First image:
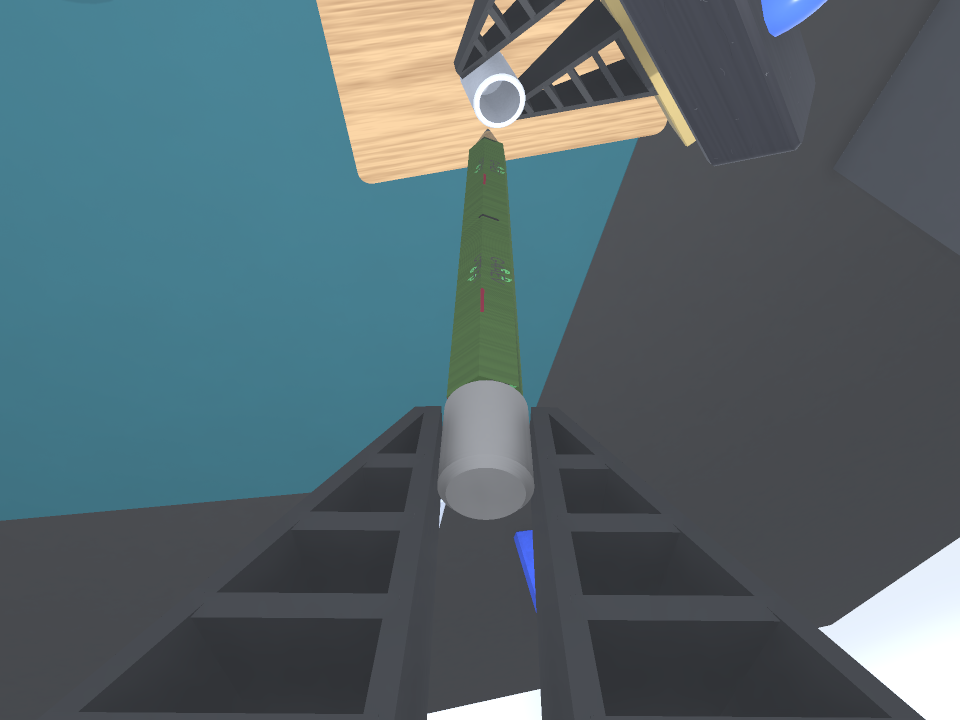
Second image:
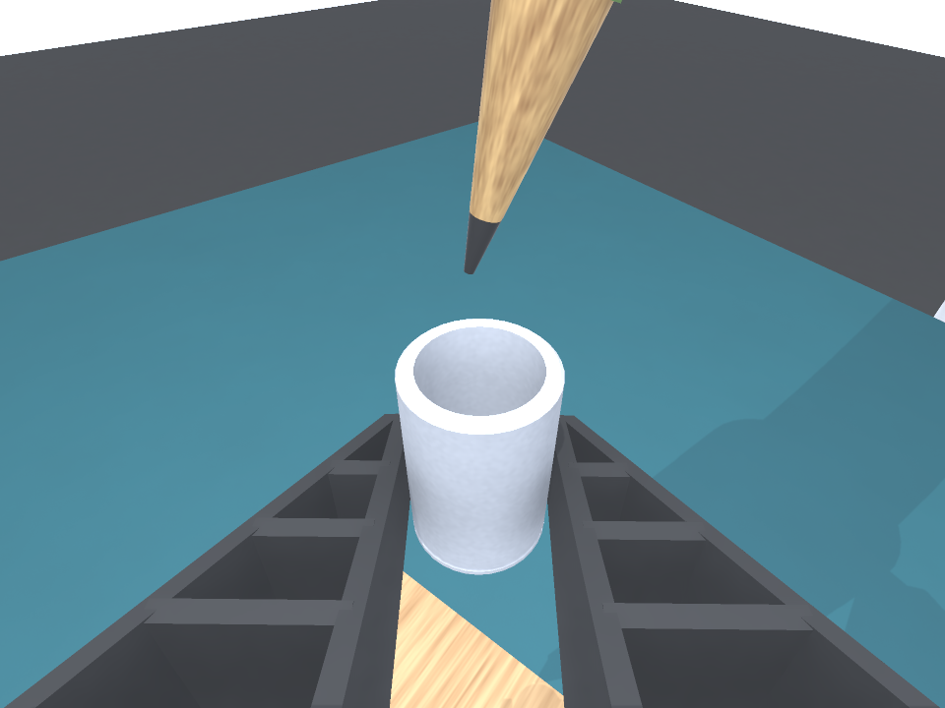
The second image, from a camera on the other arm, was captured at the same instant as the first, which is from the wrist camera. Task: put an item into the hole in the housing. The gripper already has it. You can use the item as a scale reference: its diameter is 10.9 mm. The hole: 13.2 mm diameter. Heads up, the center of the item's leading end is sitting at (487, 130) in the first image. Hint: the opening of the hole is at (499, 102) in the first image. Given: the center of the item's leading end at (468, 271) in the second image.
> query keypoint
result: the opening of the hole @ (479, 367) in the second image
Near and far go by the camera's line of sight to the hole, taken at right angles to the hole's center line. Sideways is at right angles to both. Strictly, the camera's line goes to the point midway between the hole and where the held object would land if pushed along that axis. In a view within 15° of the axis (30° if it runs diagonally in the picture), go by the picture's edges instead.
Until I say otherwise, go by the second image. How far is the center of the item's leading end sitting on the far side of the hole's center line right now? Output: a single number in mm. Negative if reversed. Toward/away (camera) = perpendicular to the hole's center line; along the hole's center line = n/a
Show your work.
The second image: leading end at (468, 271), hole at (479, 367)
The first image: leading end at (487, 130), hole at (499, 102)
Let g be the gap along the axis, d the offset away from the second image's camera, and s the offset to the right in the second image
s ≈ -1.1 mm
In the second image it looks 9.8 mm out along the axis: 0.74 g + 0.67 d + 0.01 s = 9.8
In the first image it looks -7.4 mm across the axis (right is positive): -0.98 d - 0.18 s = -7.4
Solving: g = 6.2 mm, d = 7.8 mm
Answer: 7.8
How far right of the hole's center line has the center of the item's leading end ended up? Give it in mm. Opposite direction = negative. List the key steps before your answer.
Leading end at (468, 271), hole at (479, 367)
Gap along the axis ≈ 6.3 mm
Pushed straight in, it lands at (469, 320)
Its miss has a component of 10.5 px left
Scale that way ≈ 9.54 px/mm
Offset = 10.5 / 9.54 = 1.1 mm
Answer: -1.1
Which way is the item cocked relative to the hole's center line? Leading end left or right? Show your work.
Leading end at (468, 271)
20 mm back along its center line: (531, 61)
If it were straight, that would be at (467, 54)
The difference has a component of 64.7 px right
At about 12.48 px/mm, that's 64.7 / 12.48 = 5.2 mm
Its rear end leans asin(5.2 / 20) = 15° that way, so its leading end points left
Answer: Left
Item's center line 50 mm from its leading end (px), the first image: (487, 188)
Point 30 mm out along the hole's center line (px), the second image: (482, 19)
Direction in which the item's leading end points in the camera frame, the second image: [-0.26, 0.77, 0.59]
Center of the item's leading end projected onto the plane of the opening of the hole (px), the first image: (483, 121)
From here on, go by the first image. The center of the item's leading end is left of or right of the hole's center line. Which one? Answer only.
Left
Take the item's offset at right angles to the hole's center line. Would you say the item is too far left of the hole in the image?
Yes
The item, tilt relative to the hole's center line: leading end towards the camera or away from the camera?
Away
